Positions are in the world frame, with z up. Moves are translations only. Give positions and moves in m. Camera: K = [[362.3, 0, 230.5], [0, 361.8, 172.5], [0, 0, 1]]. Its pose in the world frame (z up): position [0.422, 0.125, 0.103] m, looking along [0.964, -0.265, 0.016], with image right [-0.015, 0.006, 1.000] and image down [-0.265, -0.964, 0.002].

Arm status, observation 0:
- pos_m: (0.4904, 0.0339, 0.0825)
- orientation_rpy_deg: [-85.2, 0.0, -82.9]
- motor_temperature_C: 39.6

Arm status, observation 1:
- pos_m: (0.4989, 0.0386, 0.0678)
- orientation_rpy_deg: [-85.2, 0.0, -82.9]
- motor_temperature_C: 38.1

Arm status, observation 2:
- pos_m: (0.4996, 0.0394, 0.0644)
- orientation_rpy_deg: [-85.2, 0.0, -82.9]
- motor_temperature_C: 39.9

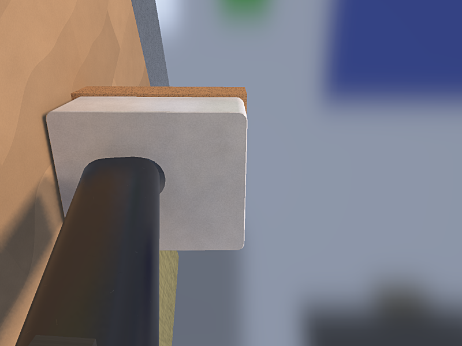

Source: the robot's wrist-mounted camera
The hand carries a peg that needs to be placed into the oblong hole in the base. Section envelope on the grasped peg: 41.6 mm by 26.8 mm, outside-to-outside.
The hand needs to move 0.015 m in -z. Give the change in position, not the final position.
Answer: (0.0000, 0.0000, -0.0150)

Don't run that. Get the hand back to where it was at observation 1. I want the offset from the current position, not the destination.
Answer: (-0.0007, -0.0008, 0.0034)
